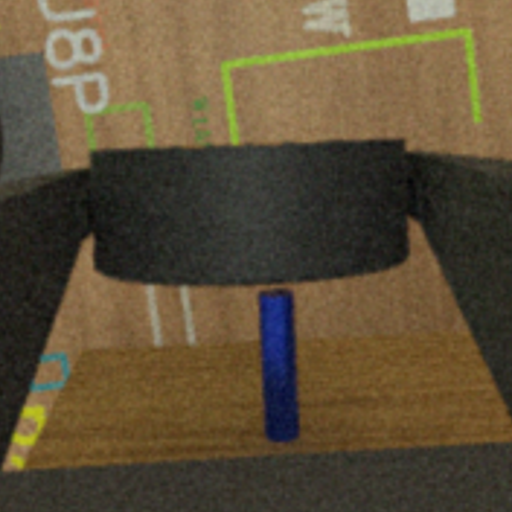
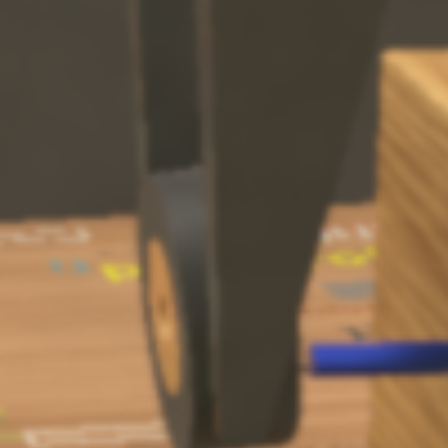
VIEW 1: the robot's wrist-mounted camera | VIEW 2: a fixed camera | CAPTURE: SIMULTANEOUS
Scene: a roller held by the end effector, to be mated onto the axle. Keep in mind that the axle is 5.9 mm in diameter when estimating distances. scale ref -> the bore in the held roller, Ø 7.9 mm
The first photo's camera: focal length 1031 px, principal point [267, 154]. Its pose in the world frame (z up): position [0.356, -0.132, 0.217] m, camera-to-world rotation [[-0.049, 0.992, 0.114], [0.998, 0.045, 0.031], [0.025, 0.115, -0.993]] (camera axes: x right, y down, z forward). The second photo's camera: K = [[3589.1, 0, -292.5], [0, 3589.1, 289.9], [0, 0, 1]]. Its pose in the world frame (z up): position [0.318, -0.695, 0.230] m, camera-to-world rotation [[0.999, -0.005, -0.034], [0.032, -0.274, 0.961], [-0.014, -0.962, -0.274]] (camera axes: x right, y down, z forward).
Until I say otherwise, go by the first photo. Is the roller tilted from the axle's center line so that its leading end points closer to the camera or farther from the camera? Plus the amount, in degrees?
6° closer
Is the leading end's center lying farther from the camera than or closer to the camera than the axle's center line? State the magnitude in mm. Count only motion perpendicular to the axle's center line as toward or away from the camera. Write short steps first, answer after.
The first photo: leading end at [252, 264], axle at [276, 292]
The second photo: leading end at [272, 303], axle at [310, 361]
Let g be the gap along the axis, d the offset away from the first photo's camera, and s the offset to the right in the first photo
s ≈ -3.5 mm
In the first photo it looks 4.4 mm out along the axis: 0.97 g + 0.25 d = 4.4
In the second photo it looks -9.7 mm across the axis (down is positive): 0.95 d - 0.31 s = -9.7
Solving: g = 7.5 mm, d = -11.4 mm
Answer: 11.4 mm closer
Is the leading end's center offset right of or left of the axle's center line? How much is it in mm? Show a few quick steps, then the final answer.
Leading end at [252, 264], axle at [276, 292]
Gap along the axis ≈ 7.5 mm
Pushed straight on, it lands at [254, 312]
Its miss has a component of 22.2 px left
Scale that way ≈ 6.41 px/mm
Offset = 22.2 / 6.41 = 3.5 mm
Answer: 3.5 mm left
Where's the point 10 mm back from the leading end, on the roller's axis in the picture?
[249, 197]
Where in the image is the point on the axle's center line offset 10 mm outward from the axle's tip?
[273, 231]
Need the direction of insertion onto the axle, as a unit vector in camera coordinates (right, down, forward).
[0.04, 0.99, 0.12]
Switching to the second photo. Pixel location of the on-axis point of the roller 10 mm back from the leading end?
[212, 310]
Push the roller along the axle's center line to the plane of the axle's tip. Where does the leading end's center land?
[317, 301]
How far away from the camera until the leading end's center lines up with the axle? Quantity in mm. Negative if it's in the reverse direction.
6.7
